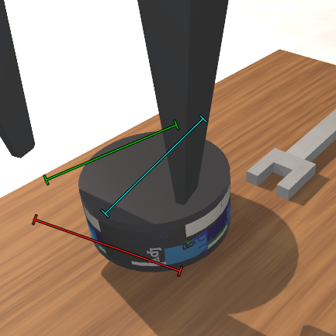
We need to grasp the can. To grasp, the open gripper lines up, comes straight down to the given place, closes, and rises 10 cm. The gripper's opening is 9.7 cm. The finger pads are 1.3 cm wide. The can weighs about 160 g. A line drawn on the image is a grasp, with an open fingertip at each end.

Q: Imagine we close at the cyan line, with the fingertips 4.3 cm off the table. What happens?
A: The fingers miss it, and close on air.
